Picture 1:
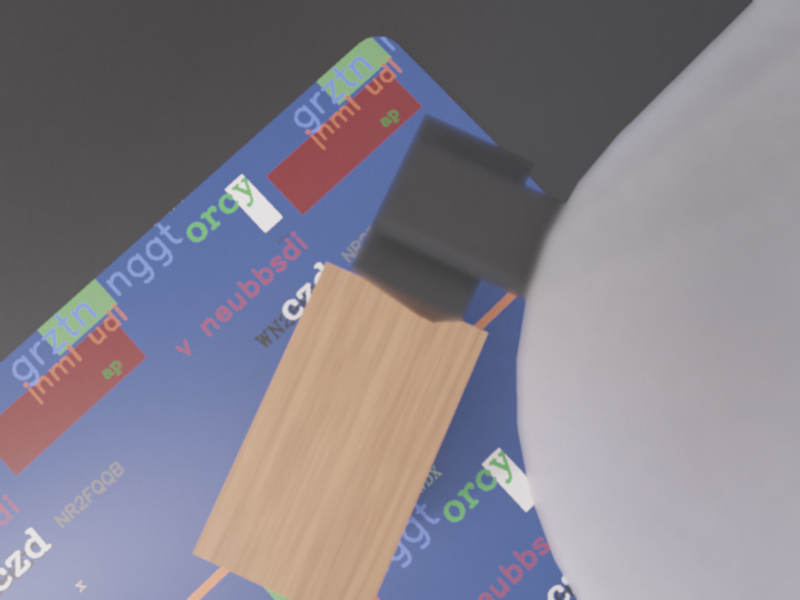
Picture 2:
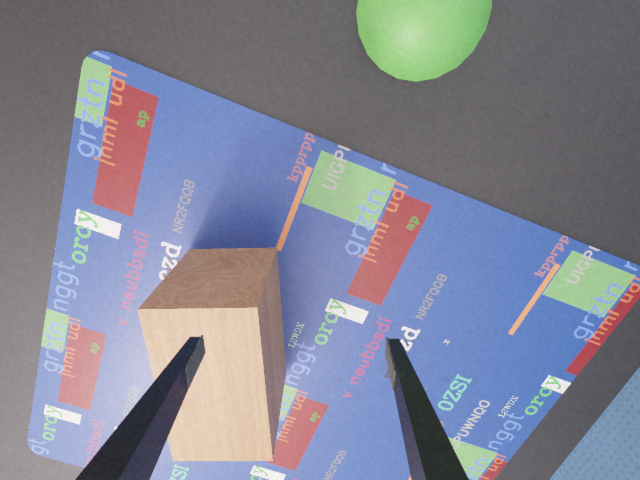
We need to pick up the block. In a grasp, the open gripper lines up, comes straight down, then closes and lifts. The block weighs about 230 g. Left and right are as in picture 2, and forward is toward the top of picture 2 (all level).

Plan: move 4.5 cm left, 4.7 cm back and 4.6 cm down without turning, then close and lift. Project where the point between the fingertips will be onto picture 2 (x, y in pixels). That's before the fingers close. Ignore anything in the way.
[222, 362]

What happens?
It's held firmly, and lifts cleanly.
